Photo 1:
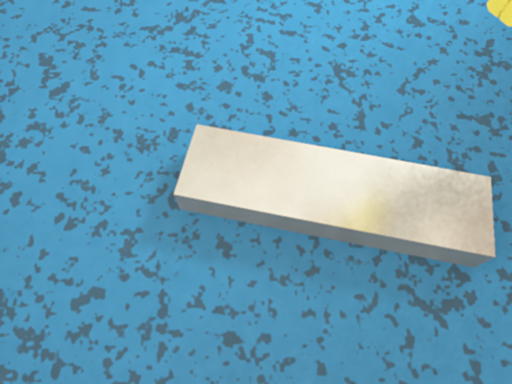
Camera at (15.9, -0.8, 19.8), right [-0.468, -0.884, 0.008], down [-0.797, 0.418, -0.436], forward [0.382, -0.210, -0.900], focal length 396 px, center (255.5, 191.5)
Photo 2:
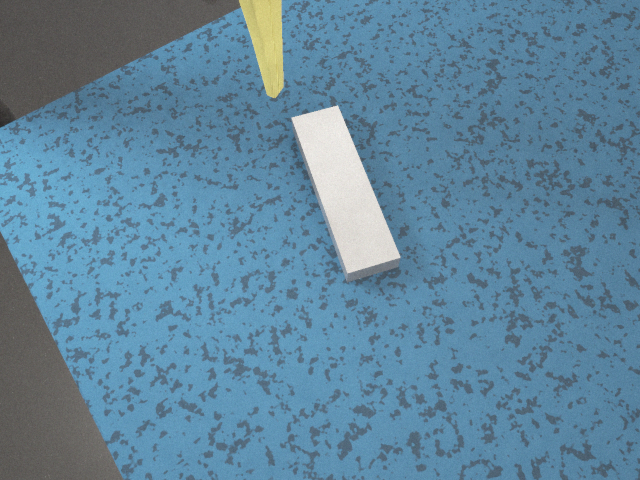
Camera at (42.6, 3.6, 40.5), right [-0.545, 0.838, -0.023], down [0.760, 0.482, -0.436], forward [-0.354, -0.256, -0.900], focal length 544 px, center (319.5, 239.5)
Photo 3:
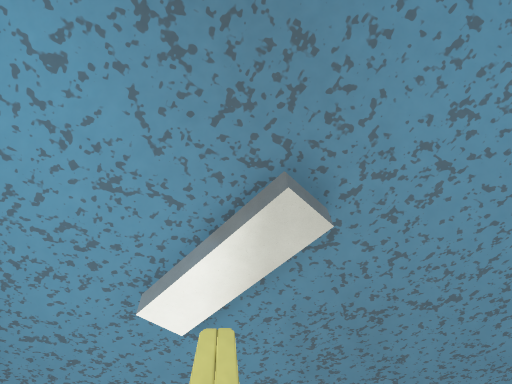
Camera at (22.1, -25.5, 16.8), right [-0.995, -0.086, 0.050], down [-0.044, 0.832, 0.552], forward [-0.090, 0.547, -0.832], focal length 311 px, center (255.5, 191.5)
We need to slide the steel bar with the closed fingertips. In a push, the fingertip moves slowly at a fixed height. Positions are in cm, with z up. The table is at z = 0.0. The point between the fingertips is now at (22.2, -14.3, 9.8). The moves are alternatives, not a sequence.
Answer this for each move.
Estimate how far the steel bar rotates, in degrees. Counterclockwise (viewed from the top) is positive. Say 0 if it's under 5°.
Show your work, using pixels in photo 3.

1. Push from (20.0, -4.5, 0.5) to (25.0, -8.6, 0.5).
Center of mass: (226, 264)
Path: (248, 296) to (185, 259)
Looking along the push, its line passes 2.0 cm left of the center of mass.
Pushing on the left turns it clockwise.
Answer: -33

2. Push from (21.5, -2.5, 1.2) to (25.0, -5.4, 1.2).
Center of mass: (226, 264)
Path: (229, 319) to (185, 296)
Looking along the push, its line passes 4.4 cm left of the center of mass.
Pushing on the left turns it clockwise.
Answer: -18

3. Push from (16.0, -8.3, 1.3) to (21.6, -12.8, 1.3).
Center of mass: (226, 264)
Path: (306, 273) to (235, 222)
Looking along the push, its line passes 3.5 cm right of the center of mass.
Pushing on the right turns it counterclockwise.
Answer: 32

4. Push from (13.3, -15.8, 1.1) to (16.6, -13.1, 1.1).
Center of mass: (226, 264)
Path: (372, 188) to (310, 221)
The line of the push goes through the center of mass.
That leaves almost no lever to turn it.
Answer: 0

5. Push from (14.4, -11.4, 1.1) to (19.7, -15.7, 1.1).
Center of mass: (226, 264)
Path: (337, 240) to (268, 183)
Looking along the push, its line passes 6.9 cm right of the center of mass.
Pushing on the right turns it counterclockwise.
Answer: 29

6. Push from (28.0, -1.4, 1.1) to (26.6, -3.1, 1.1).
Center of mass: (226, 264)
Path: (149, 326) to (166, 313)
The line of the push goes through the center of mass.
That leaves almost no lever to turn it.
Answer: 0

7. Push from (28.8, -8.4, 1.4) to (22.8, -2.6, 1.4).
Center of mass: (226, 264)
Path: (127, 270) to (213, 321)
Looking along the push, its line passes 5.0 cm right of the center of mass.
Pushing on the right turns it counterclockwise.
Answer: 35

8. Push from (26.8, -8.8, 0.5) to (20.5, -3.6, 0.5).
Center of mass: (226, 264)
Path: (159, 256) to (242, 303)
Looking along the push, its line passes 3.0 cm right of the center of mass.
Pushing on the right turns it counterclockwise.
Answer: 44
